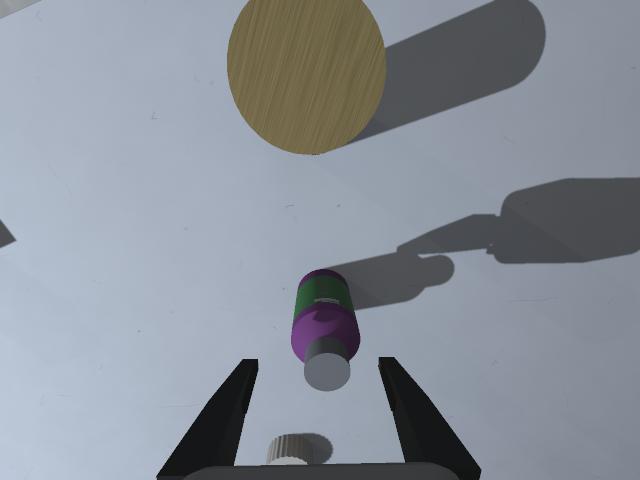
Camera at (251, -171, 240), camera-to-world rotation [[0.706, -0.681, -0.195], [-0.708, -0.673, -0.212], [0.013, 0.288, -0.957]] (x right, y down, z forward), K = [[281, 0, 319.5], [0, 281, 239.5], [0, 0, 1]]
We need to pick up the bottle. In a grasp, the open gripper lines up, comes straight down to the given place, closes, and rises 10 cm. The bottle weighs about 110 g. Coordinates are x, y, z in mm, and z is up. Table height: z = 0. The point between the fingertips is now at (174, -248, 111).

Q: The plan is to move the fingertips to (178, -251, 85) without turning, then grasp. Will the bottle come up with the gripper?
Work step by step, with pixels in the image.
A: Open fingertips: (274, 333) and (377, 332)
Their height above the table: 85 mm
Way in: clear.
The fingers overlap it by 17 mm from their tips.
They meet a corner or a slope.
That's too steep for friction to hold.
Answer: No.
